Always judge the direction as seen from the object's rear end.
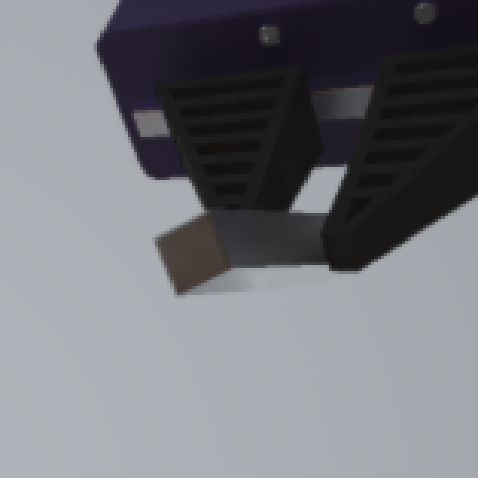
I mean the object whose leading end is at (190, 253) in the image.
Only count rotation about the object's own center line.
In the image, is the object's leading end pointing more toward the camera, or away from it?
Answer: toward
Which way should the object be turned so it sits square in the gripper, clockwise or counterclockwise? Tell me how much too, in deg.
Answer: counterclockwise, 25 deg
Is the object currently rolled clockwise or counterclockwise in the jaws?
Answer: clockwise
